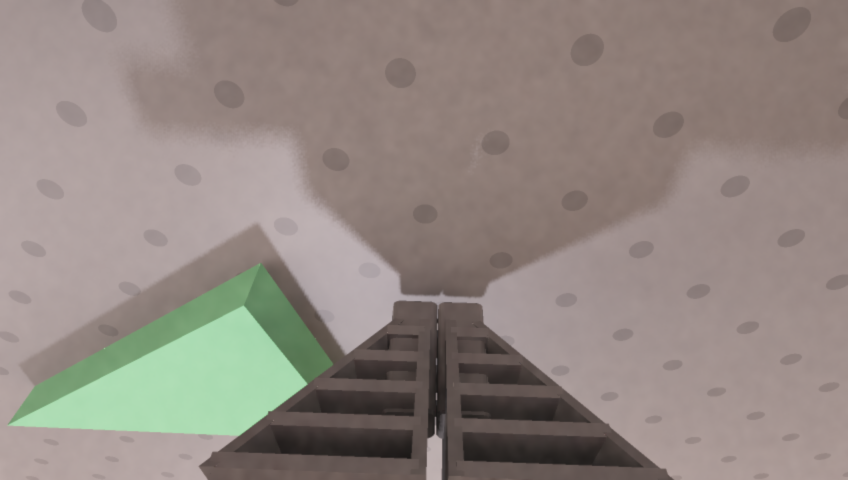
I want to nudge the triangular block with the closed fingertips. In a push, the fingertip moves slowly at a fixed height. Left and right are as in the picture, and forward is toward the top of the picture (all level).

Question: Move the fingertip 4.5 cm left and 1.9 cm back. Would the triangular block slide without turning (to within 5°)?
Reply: Yes

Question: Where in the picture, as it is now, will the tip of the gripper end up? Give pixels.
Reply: [265, 358]

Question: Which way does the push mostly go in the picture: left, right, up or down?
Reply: left

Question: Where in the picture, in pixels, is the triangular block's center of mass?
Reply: [205, 377]
